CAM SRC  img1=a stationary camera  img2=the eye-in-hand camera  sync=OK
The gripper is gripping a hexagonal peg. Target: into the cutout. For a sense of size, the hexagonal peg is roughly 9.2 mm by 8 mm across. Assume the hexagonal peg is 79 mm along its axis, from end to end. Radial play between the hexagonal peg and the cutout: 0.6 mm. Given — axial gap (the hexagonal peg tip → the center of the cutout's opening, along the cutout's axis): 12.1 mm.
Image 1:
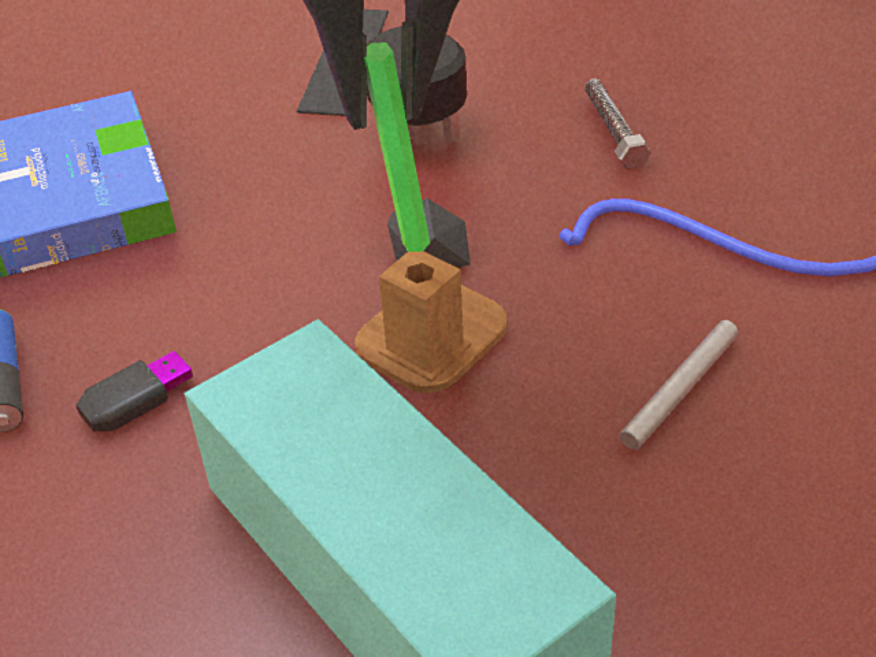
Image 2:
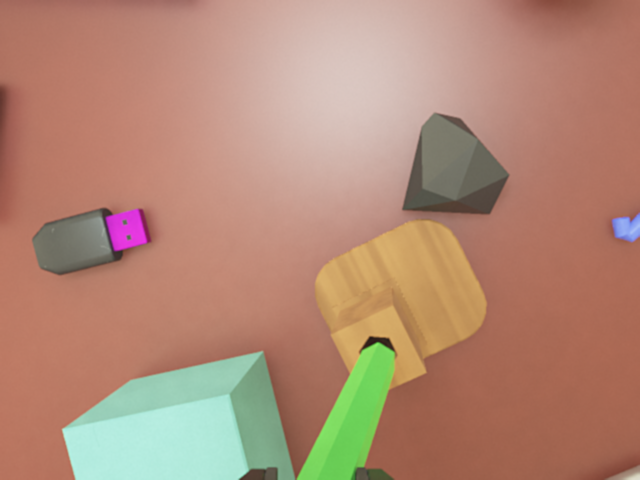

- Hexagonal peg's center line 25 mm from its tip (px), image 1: (405, 189)

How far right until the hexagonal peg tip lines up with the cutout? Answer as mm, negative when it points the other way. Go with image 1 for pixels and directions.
+0.3
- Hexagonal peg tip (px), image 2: (378, 360)
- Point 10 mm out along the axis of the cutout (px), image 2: (377, 363)

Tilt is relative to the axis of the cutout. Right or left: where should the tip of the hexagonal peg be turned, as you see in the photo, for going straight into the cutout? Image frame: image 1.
left
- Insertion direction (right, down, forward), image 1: [0.04, 0.72, 0.70]
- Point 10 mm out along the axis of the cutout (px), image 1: (417, 250)
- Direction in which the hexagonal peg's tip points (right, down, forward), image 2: [0.24, -0.14, 0.96]
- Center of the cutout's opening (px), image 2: (378, 353)
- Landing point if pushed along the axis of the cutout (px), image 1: (418, 270)

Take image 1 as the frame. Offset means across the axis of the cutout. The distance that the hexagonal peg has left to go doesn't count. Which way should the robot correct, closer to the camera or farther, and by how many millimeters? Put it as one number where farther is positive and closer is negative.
-1.4 mm

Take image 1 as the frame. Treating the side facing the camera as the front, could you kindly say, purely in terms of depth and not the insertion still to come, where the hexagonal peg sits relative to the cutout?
Behind it
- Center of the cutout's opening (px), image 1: (419, 273)
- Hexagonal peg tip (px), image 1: (416, 242)

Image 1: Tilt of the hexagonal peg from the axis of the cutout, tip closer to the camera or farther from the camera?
Farther

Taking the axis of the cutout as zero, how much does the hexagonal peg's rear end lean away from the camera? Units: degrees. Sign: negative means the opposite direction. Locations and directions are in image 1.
-7
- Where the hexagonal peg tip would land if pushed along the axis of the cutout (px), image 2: (378, 348)
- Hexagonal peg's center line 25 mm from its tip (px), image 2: (362, 400)

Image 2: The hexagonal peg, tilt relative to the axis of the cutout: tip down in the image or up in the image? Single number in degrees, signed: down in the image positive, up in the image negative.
-4

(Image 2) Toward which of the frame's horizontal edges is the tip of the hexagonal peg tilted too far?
Toward the top edge
